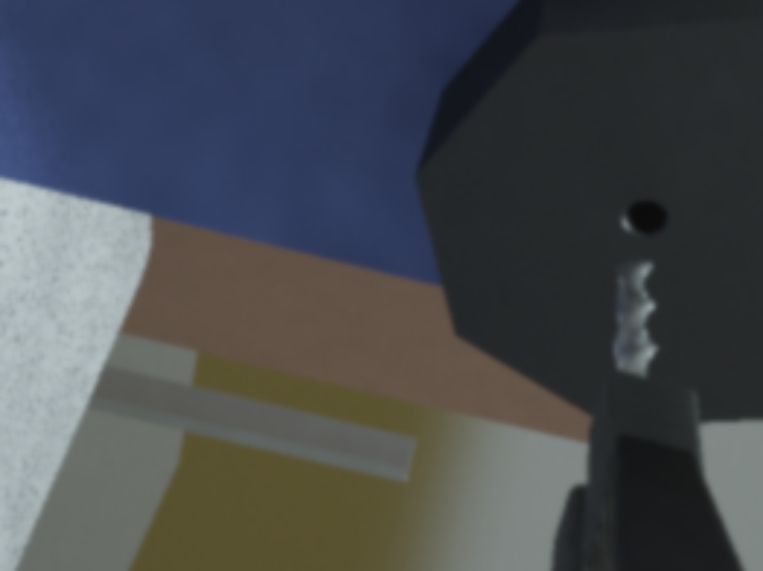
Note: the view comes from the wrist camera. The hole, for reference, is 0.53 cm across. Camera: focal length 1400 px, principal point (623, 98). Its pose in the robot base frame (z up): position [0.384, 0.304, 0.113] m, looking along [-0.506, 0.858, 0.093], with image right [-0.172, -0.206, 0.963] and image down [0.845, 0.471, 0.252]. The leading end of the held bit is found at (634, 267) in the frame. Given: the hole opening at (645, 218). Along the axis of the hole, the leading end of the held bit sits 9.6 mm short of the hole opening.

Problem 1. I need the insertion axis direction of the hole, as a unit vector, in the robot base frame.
[-0.89, 0.45, 0.00]
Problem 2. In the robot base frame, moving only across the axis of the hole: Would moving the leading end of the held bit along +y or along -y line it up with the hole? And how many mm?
-y, 0.2 mm
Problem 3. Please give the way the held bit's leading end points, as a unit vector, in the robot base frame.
[-0.72, 0.69, 0.02]
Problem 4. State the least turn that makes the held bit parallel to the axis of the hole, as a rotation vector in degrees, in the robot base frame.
[-1, -1, 17]
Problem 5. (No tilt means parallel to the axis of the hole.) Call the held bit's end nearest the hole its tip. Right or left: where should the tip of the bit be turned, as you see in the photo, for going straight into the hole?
right
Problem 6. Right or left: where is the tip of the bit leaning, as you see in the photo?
left
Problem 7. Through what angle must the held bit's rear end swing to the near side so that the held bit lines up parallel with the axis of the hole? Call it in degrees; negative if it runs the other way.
-17
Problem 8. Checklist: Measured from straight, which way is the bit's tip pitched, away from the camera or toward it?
The tip is pitched 17° away from the camera.
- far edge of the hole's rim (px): (644, 235)
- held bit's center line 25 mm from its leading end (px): (635, 363)
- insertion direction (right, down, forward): [0.06, -0.54, 0.84]
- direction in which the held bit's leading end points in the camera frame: [0.00, -0.28, 0.96]
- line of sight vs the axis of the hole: 38°
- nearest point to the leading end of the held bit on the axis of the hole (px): (642, 268)
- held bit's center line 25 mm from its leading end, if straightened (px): (621, 420)
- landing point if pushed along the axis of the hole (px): (638, 218)
